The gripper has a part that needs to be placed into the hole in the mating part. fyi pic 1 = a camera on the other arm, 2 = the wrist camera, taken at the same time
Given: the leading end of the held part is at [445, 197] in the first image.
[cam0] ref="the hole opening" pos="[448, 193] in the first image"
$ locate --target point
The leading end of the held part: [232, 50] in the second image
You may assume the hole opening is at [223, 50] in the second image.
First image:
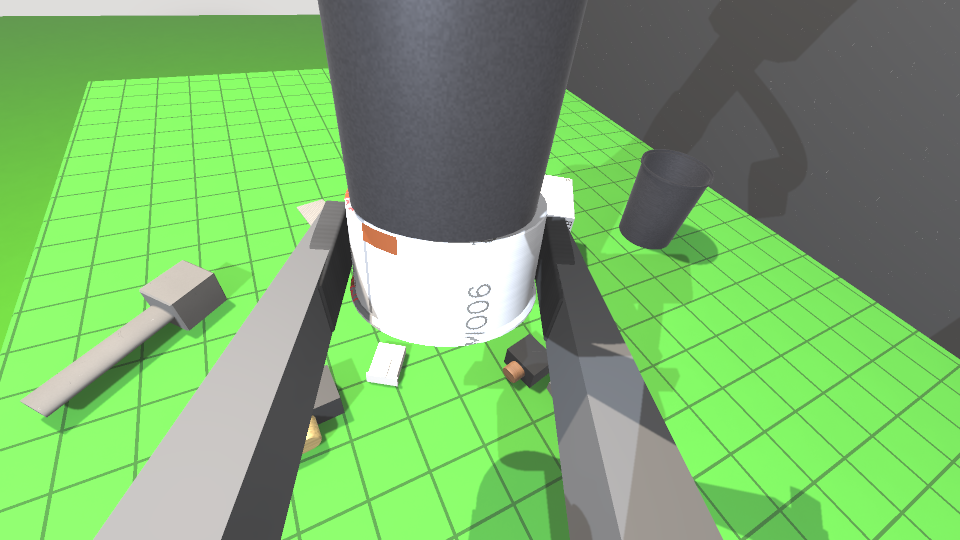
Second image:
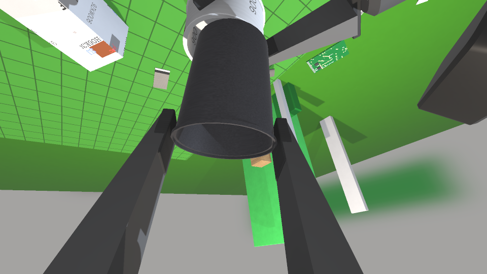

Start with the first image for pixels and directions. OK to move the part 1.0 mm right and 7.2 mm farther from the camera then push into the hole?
Yes. It's already straight, so go ahead.
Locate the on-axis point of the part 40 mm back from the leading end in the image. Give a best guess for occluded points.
[452, 27]
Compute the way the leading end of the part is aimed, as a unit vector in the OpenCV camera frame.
[-0.09, 0.83, 0.55]
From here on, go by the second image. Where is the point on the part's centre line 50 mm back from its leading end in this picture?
[227, 111]
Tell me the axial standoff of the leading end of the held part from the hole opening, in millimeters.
1.9 mm
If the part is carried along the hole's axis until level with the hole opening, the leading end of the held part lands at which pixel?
[232, 48]
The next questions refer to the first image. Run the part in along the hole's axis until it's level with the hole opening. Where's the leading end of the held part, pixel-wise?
[445, 204]
